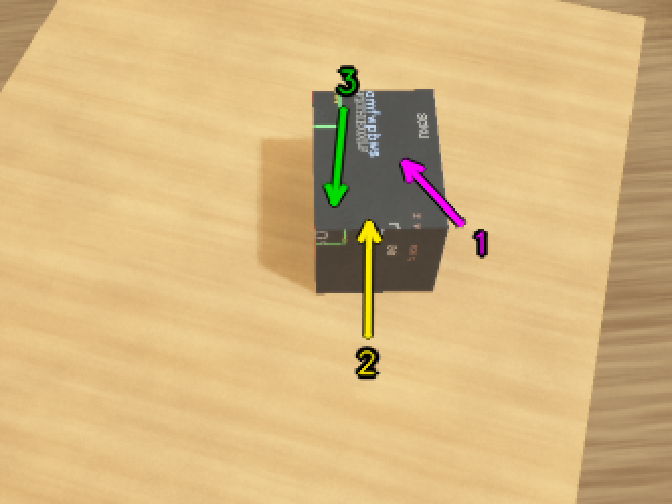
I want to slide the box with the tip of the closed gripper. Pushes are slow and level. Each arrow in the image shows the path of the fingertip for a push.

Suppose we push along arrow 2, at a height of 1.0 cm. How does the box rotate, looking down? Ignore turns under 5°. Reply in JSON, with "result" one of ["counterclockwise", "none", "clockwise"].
{"result": "none"}
